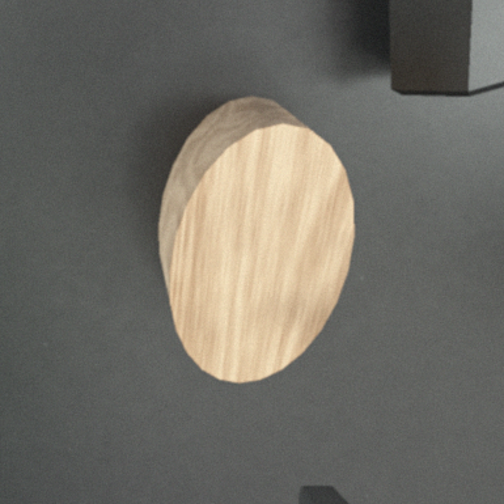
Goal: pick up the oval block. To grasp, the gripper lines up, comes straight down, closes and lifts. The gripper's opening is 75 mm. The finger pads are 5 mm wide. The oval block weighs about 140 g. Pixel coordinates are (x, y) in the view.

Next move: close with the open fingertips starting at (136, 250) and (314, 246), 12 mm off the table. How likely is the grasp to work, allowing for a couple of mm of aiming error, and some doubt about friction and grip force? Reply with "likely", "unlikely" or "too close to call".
too close to call
